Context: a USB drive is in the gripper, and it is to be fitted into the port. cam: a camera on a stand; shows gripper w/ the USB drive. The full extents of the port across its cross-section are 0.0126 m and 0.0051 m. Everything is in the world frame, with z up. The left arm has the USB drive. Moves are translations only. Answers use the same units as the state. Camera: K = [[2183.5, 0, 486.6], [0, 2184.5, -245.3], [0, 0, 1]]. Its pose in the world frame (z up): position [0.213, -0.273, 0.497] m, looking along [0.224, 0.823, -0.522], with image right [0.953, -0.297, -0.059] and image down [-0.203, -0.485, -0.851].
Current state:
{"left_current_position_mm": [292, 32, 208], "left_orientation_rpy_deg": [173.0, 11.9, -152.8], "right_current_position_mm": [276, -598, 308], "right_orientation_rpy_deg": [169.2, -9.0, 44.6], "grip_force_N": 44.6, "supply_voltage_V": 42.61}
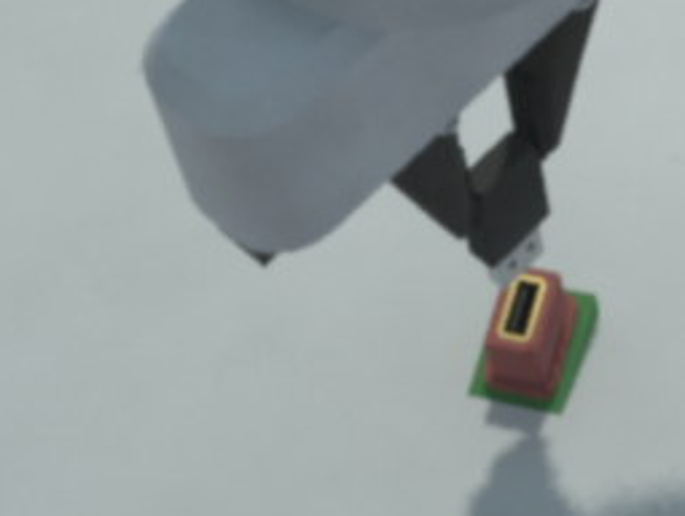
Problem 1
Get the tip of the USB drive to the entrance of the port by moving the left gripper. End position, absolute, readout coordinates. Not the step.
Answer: [294, 37, 190]
